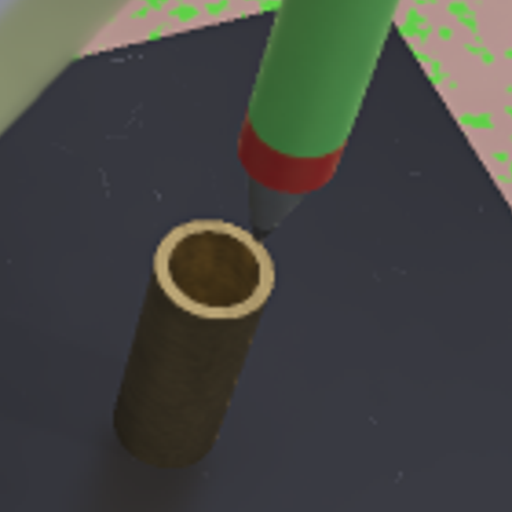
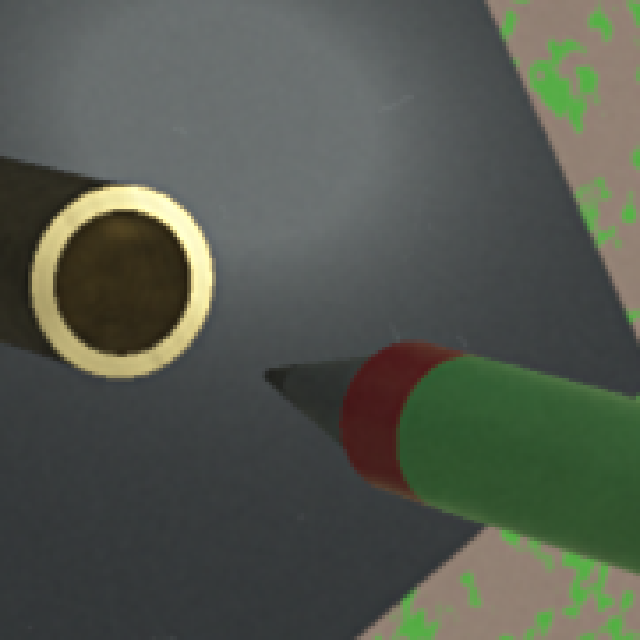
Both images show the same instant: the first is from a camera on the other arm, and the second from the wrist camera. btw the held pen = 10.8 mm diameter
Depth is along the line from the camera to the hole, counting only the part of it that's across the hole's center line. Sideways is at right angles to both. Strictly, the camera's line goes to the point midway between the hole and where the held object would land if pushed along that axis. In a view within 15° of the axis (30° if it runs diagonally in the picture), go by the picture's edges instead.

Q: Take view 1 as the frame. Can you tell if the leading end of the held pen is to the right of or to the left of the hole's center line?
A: Right

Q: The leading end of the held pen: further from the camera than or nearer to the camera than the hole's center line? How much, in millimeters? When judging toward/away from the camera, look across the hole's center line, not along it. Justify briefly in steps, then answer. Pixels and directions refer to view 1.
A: View 1: leading end at [257, 239], hole at [214, 268]
View 2: leading end at [270, 375], hole at [124, 282]
Let g be the gap along the axis, d the offset away from view 1's camera, and s the offset to the right in view 1
s ≈ 3.7 mm
In view 1 it looks 4.7 mm out along the axis: 0.58 g + 0.81 d - 0.01 s = 4.7
In view 2 it looks 3.7 mm across the axis (down is positive): -0.99 d - 0.16 s = 3.7
Solving: g = 14.2 mm, d = -4.3 mm
=> 4.3 mm nearer

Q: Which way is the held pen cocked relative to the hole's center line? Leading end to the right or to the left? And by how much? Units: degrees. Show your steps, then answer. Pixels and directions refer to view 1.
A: Leading end at [257, 239]
30 mm back along its center line: [314, 72]
If it were straight, that would be at [314, 72]
The difference has a component of 0.0 px to the right
At about 9.98 px/mm, that's 0.0 / 9.98 = 0.0 mm
Its back end leans asin(0.0 / 30) = 0° that way
=> 0 deg
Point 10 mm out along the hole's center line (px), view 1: [229, 221]
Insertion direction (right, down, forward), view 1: [-0.03, 0.57, 0.82]
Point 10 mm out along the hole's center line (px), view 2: [199, 303]
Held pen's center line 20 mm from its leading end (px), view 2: [439, 426]
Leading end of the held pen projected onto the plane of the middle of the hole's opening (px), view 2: [163, 342]
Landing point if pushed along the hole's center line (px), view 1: [234, 306]

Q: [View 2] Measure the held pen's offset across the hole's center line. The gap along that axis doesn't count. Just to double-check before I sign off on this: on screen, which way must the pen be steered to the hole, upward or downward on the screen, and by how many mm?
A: Upward, 3.6 mm

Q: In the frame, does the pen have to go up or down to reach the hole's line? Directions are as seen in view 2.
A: It has to go up in the frame.
